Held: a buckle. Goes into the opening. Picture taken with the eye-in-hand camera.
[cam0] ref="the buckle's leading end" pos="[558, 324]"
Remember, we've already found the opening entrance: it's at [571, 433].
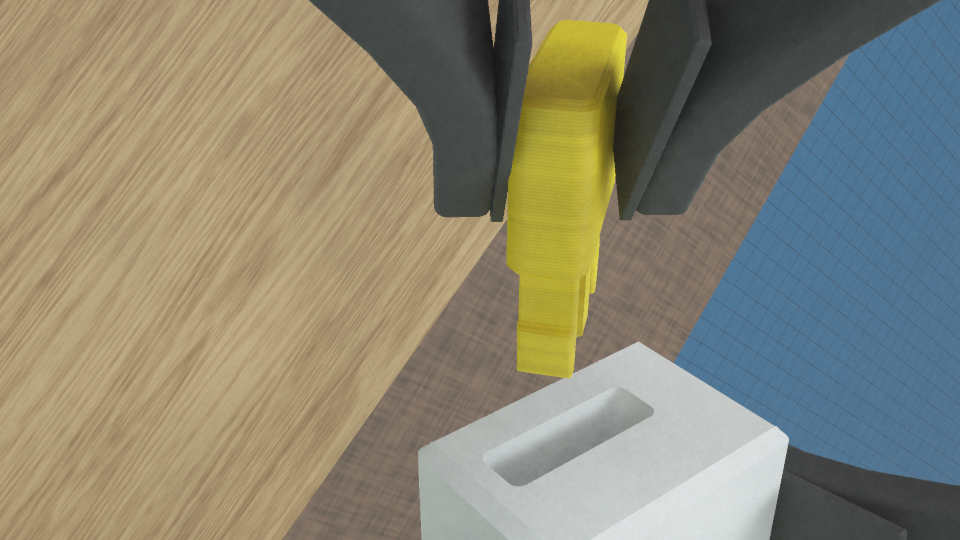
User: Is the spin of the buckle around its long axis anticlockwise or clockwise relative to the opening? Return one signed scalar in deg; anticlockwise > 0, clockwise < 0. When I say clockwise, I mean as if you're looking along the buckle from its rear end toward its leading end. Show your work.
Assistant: Across its leading end, its midline runs from [533, 321] to [584, 328]
Matched to the opening, that would run from [541, 313] to [576, 336]
So it's rolled about 39° anticlockwise
Answer: 39

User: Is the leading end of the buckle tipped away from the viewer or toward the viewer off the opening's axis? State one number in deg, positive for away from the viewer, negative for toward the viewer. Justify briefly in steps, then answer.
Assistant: If it were straight, the buckle would be seen about 57° from end-on
It's seen about 56° from end-on
Its rear end leans 57 - 56 = 1° toward the viewer, so its leading end points away from the viewer
Answer: 1

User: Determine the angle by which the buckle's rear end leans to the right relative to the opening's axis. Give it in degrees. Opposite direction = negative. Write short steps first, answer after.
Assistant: Leading end at [558, 324]
30 mm back along its center line: [569, 134]
If it were straight, that would be at [567, 133]
The difference has a component of 2.2 px to the right
At about 7.64 px/mm, that's 2.2 / 7.64 = 0.3 mm
Its rear end leans asin(0.3 / 30) = 1° that way, so its leading end points to the left
Answer: 1

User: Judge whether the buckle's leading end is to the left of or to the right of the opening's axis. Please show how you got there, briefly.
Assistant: Leading end at [558, 324], opening at [571, 433]
Gap along the axis ≈ 18.6 mm
Pushed straight in, it lands at [554, 424]
Its miss has a component of 17.2 px to the left
Scale that way ≈ 6.48 px/mm
Offset = 17.2 / 6.48 = 2.7 mm
Answer: Left

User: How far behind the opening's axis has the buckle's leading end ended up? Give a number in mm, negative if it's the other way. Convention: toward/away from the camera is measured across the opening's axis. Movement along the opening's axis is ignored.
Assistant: 1.9

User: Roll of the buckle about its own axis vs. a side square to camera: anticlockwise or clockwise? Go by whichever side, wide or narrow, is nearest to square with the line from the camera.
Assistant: Clockwise

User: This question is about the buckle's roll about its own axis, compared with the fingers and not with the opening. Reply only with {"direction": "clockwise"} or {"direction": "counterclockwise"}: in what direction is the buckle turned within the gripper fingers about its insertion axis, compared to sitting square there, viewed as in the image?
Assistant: {"direction": "clockwise"}

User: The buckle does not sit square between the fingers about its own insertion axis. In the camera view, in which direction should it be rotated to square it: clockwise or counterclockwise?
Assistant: Counterclockwise

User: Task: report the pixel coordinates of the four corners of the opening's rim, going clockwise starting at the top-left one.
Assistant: [477, 456], [618, 384], [659, 411], [516, 490]

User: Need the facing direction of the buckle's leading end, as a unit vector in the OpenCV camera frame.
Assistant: [-0.01, 0.86, 0.51]

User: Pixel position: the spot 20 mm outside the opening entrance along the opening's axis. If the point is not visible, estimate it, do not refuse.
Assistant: [577, 324]

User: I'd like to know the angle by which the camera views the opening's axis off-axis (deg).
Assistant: 51
